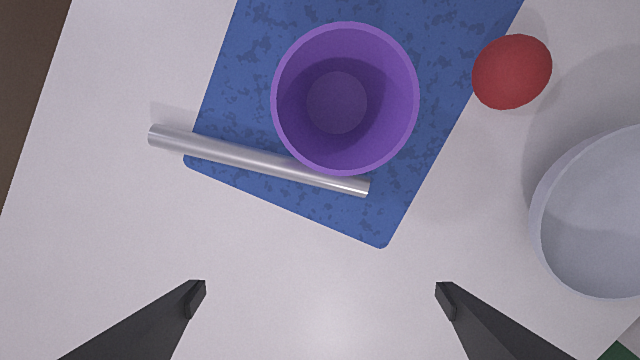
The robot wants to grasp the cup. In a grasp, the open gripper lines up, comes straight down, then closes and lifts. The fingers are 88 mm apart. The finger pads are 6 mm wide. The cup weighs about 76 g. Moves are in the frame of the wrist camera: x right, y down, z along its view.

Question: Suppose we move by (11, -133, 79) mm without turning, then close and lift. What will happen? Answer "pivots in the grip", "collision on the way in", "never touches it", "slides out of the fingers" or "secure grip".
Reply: slides out of the fingers

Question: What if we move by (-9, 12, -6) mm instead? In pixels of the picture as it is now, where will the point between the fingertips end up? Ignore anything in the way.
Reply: (296, 325)

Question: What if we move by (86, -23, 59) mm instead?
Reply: (467, 212)
